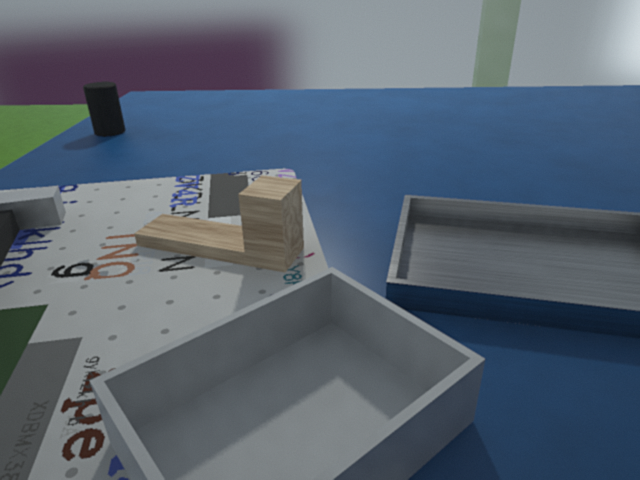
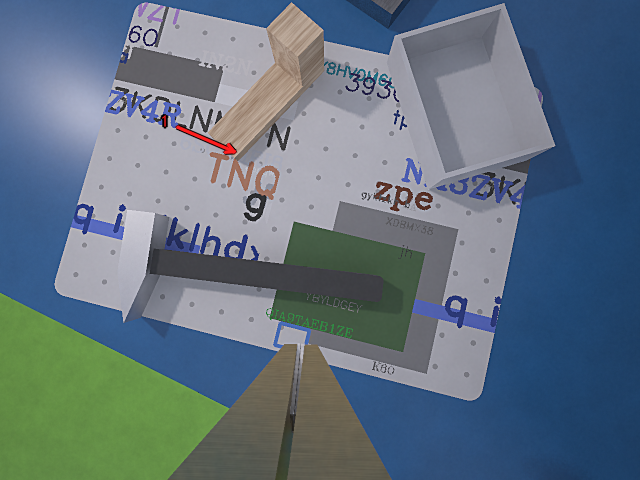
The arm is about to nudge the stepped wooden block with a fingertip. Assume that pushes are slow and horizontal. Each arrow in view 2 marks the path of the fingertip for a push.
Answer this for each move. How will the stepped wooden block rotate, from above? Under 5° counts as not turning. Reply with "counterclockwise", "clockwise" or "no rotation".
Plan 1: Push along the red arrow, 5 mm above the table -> counterclockwise
